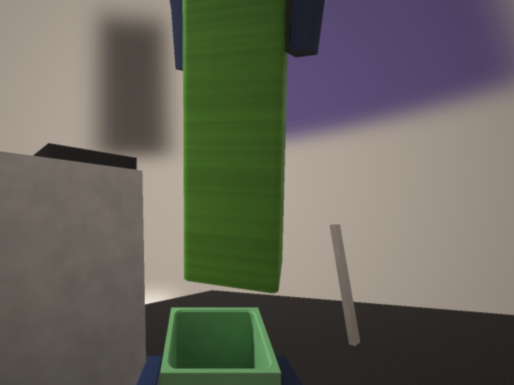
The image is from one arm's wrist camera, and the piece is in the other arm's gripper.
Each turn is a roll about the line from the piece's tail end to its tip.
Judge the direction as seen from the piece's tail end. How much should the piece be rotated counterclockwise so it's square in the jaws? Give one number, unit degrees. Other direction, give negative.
-20
